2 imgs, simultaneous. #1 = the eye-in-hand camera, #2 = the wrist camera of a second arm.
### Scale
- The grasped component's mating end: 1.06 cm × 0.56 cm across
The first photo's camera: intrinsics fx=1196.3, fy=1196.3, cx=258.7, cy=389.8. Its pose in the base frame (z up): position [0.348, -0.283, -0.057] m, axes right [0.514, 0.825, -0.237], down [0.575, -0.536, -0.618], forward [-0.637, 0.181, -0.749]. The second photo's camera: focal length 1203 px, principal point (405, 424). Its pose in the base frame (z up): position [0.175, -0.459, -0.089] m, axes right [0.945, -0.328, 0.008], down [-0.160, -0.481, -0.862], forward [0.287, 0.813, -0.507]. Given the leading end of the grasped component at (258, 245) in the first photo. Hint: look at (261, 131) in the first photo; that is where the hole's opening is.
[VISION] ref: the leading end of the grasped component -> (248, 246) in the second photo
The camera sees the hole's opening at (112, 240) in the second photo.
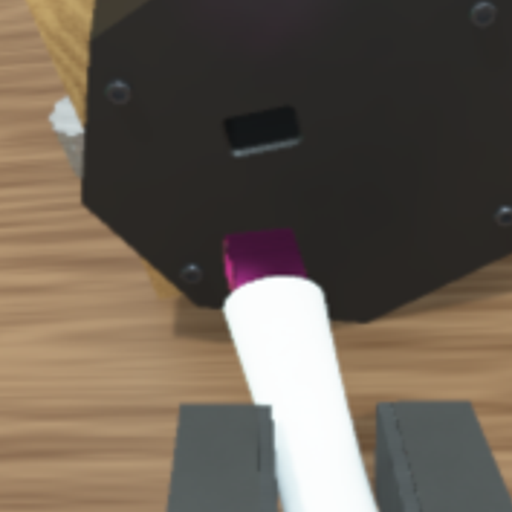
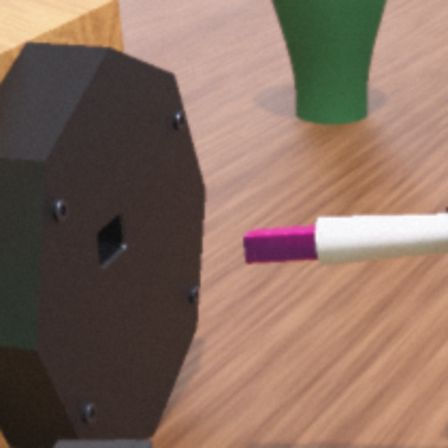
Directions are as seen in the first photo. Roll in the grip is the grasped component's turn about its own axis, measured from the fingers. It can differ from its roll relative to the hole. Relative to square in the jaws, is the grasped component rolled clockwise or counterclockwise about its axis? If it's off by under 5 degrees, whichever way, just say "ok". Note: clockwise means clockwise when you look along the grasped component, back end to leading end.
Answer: ok
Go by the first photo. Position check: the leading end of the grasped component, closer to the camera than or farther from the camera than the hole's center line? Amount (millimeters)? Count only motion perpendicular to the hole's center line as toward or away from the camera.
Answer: closer, 2 mm
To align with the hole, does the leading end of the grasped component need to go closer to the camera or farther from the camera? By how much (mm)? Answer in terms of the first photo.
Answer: farther, 2 mm
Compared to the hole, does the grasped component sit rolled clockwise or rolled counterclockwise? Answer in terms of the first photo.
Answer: clockwise
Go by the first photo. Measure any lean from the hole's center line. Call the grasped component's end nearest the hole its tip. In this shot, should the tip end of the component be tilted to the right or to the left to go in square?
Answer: It should be tilted to the right.
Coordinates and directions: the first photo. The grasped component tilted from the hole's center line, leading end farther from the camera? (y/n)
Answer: yes
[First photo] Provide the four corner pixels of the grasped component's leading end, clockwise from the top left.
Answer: (224, 234), (291, 227), (290, 255), (226, 262)
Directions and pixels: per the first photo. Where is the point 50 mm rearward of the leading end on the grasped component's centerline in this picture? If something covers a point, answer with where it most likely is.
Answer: (322, 484)
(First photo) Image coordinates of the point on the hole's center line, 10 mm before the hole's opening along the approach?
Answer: (262, 170)
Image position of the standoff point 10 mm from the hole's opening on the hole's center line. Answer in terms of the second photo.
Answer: (158, 245)
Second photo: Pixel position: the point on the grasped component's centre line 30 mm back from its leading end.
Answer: (399, 237)
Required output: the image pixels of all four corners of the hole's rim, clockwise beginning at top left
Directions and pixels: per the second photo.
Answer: (97, 235), (122, 213), (126, 246), (101, 268)
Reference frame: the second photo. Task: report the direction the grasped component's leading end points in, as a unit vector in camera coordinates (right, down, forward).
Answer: [-1.00, 0.05, 0.07]
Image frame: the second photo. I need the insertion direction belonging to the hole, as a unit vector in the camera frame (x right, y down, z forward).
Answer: [-0.98, -0.11, 0.18]
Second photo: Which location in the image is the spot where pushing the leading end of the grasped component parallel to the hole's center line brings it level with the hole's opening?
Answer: (110, 233)
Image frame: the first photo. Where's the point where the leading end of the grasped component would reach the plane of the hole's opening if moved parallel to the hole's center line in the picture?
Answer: (256, 124)
